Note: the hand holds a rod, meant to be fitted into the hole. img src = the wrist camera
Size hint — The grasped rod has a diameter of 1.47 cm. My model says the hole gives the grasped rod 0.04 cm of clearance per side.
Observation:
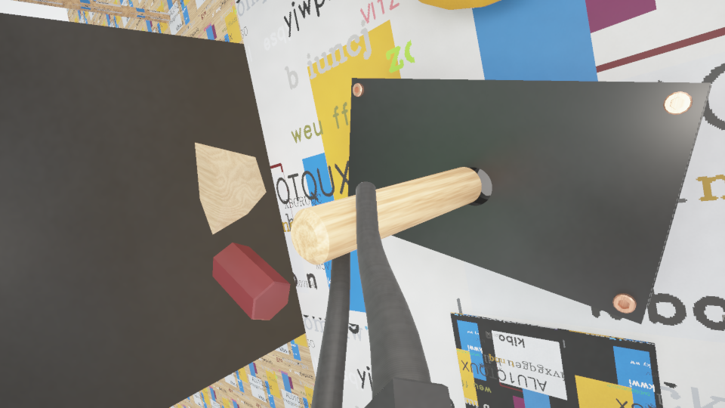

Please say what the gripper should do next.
Move the rod 1.6 mm down in the image and 2.3 mm closer to the camera. Then guide it straight in.
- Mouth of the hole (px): x=473, y=186
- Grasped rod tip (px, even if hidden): x=466, y=184
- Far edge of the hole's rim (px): x=456, y=191
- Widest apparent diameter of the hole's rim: 39 px
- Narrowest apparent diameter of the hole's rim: 35 px
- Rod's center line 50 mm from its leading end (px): x=387, y=211
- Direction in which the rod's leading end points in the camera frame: [0.69, -0.19, 0.70]
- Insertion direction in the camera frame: [0.68, -0.18, 0.71]
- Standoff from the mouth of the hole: 0.3 mm
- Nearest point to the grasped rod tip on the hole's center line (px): x=473, y=186
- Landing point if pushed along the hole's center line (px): x=467, y=184
